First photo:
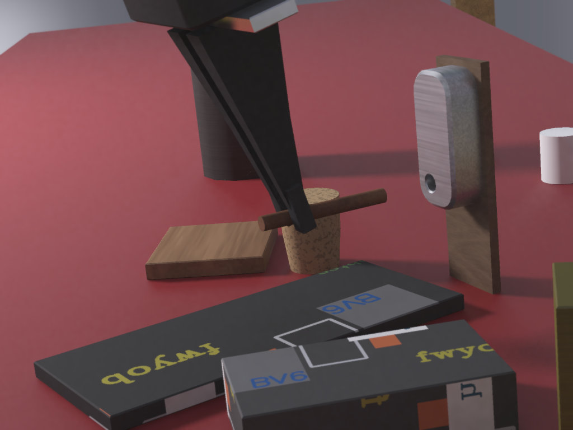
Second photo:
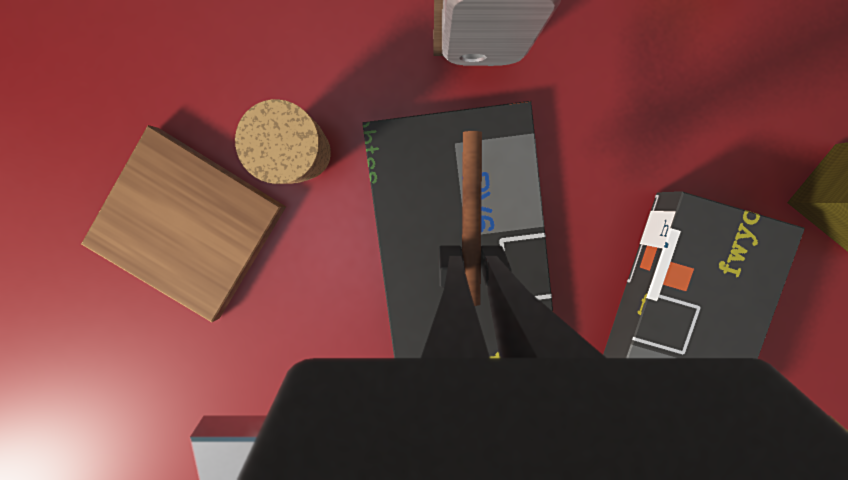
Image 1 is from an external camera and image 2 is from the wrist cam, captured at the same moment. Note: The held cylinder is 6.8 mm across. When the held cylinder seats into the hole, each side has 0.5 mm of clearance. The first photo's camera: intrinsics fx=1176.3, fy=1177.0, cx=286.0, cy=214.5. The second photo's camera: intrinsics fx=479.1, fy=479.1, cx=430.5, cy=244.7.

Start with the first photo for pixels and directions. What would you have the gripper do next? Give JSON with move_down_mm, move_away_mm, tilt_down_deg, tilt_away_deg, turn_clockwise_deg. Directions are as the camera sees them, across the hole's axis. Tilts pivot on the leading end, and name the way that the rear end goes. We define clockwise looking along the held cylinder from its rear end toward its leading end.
{"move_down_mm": -0.5, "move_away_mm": 0.0, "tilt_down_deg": 0, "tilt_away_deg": 0, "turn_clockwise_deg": 0}
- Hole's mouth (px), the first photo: [430, 183]
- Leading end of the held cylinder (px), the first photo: [383, 195]
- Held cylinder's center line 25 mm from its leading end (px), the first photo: [334, 206]
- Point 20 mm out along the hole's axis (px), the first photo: [392, 191]
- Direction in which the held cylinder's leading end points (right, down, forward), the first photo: [0.89, -0.21, 0.41]
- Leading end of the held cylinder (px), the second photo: [472, 132]
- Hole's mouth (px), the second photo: [472, 57]
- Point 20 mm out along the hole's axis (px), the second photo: [472, 117]
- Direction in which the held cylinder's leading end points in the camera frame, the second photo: [0.00, -1.00, -0.09]
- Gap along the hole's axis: 25.1 mm
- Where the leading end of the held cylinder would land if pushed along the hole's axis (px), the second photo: [473, 58]
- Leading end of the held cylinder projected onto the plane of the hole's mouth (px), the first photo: [430, 184]
